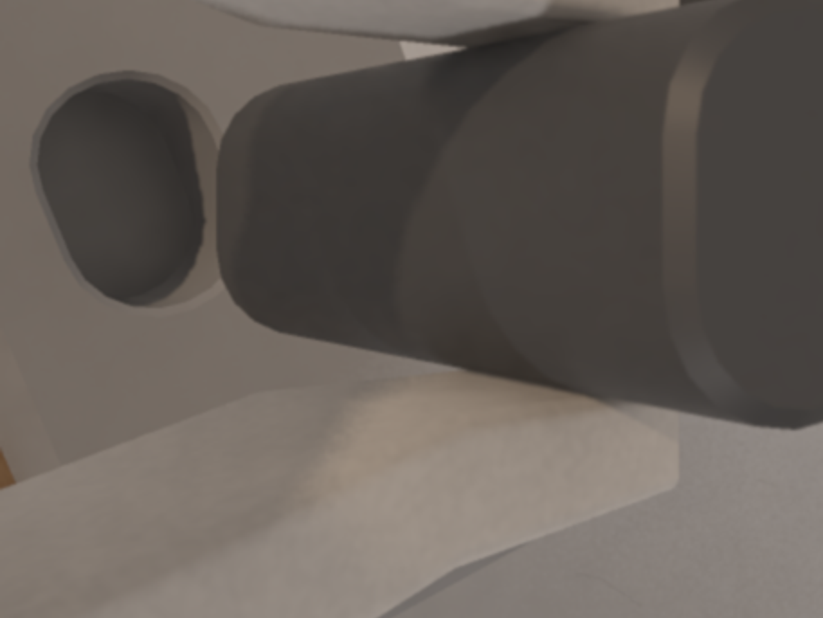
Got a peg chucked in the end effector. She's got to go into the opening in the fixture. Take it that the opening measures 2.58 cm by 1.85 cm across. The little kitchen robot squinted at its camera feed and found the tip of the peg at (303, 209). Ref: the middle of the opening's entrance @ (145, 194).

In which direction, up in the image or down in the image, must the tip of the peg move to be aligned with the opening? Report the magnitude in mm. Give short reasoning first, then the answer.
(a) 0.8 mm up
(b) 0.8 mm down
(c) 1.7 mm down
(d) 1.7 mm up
Tip at (303, 209), opening at (145, 194)
Gap along the axis ≈ 37.3 mm
Pushed straight in, it lands at (192, 210)
Its miss has a component of 15.6 px down in the image
Scale that way ≈ 8.98 px/mm
Offset = 15.6 / 8.98 = 1.7 mm
=> d

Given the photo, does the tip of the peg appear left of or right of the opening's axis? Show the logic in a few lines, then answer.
Tip at (303, 209), opening at (145, 194)
Gap along the axis ≈ 37.3 mm
Pushed straight in, it lands at (192, 210)
Its miss has a component of 47.6 px right
Scale that way ≈ 9.5 px/mm
Offset = 47.6 / 9.5 = 5.0 mm
=> right

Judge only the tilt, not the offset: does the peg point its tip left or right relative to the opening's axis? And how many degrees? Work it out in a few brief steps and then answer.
Tip at (303, 209)
50 mm back along its center line: (540, 209)
If it were straight, that would be at (545, 206)
The difference has a component of 4.7 px left
At about 13.28 px/mm, that's 4.7 / 13.28 = 0.4 mm
Its rear end leans asin(0.4 / 50) = 0° that way
=> 0°

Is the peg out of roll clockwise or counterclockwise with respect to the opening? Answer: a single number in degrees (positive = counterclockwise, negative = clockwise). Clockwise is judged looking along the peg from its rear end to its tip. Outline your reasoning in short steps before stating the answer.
Across its tip, its midline runs from (303, 97) to (303, 320)
Matched to the opening, that would run from (263, 103) to (342, 311)
So it's rolled about 21° clockwise
=> -21
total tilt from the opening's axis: 0°
